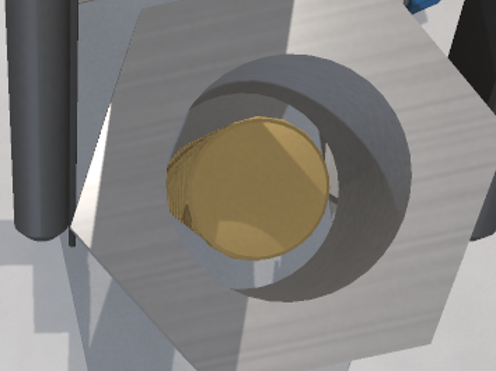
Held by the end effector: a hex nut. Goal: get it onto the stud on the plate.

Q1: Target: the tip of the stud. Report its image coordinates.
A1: (258, 190)
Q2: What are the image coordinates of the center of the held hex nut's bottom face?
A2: (241, 192)
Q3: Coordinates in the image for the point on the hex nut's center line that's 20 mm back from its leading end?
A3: (287, 180)
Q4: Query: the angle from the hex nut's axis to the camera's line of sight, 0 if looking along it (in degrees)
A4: 13.3°
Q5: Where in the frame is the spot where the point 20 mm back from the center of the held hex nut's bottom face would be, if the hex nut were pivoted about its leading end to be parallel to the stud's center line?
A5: (271, 196)
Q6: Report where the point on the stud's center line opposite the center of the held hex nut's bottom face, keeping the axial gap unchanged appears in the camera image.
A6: (299, 194)
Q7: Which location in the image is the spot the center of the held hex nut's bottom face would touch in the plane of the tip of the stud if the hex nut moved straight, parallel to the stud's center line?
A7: (214, 188)
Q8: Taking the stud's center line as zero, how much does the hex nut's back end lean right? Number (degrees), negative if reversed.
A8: 4.4
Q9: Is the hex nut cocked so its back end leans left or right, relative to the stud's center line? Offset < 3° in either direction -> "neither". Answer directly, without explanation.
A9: right
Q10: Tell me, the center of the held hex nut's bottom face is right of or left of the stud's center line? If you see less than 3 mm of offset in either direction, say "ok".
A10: left
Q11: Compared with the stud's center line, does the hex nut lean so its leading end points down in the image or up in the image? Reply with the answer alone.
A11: down
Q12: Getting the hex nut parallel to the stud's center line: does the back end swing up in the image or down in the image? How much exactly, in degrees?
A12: down, 4.6°
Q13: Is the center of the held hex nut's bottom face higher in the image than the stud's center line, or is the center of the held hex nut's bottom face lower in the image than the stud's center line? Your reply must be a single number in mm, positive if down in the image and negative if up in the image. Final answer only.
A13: 0
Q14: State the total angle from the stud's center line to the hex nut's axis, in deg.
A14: 6.4°
